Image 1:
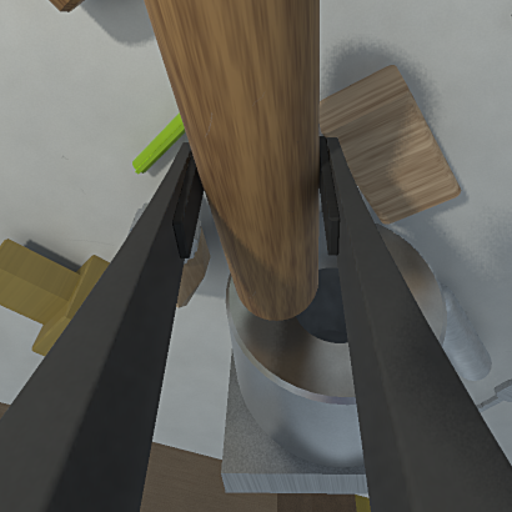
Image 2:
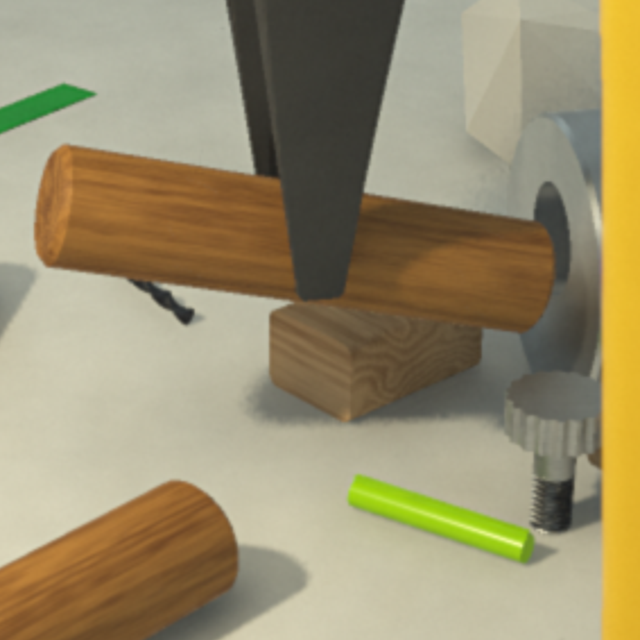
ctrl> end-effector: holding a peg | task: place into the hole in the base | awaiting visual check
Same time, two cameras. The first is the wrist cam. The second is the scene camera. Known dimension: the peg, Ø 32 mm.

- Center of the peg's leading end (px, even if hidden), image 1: (276, 279)
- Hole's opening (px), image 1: (334, 302)
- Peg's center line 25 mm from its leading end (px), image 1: (272, 247)
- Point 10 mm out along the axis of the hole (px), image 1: (335, 285)
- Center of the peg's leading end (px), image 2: (533, 277)
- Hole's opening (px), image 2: (551, 238)
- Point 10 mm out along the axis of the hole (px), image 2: (519, 241)
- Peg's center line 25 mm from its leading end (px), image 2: (452, 265)
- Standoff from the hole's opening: 13.1 mm
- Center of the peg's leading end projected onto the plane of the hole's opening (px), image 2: (576, 274)
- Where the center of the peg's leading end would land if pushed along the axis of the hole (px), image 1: (278, 300)
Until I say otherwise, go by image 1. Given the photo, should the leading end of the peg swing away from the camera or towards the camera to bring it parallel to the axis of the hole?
Towards
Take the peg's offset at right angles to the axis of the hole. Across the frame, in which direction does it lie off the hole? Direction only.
left
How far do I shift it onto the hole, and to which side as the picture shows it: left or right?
22.5 mm to the right
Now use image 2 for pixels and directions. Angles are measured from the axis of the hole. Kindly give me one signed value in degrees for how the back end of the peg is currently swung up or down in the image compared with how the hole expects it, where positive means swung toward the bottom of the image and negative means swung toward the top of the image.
-12°
